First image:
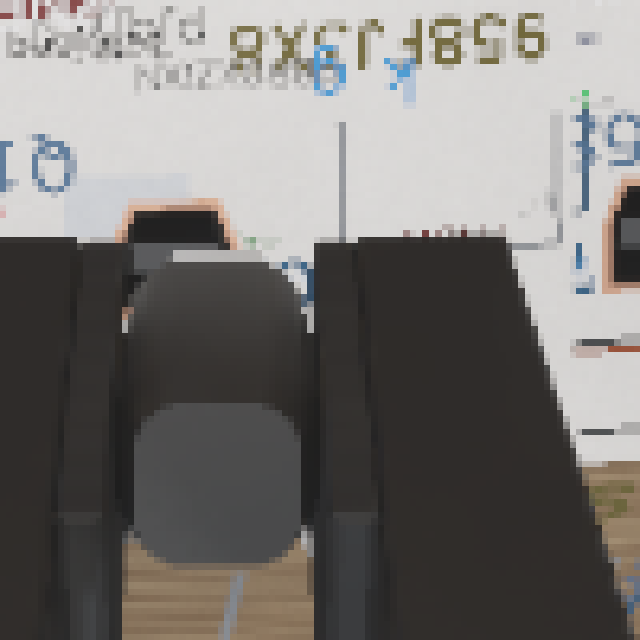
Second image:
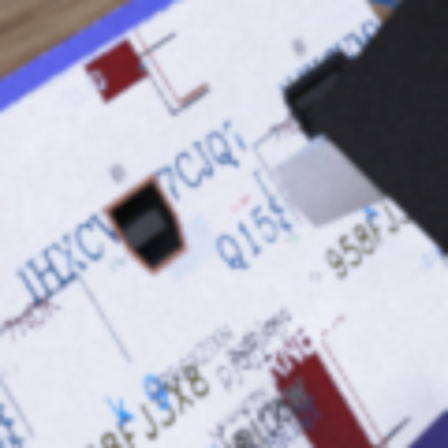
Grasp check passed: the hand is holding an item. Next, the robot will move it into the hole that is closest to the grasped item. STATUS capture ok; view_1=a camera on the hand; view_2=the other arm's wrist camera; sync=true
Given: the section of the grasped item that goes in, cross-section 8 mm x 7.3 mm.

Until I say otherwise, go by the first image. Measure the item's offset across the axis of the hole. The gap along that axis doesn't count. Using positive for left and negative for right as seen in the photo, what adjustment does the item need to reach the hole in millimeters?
+2.1 mm
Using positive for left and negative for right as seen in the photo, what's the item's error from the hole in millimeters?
-2.1 mm
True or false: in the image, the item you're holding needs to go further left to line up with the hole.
True
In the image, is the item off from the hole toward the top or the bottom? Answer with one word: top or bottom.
top
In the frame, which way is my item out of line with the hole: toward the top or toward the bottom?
top
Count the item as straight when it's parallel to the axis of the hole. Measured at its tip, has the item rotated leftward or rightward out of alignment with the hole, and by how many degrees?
Rightward, 2.5°
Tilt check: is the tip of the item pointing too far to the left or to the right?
right
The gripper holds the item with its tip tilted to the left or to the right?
The tip is tilted to the right.
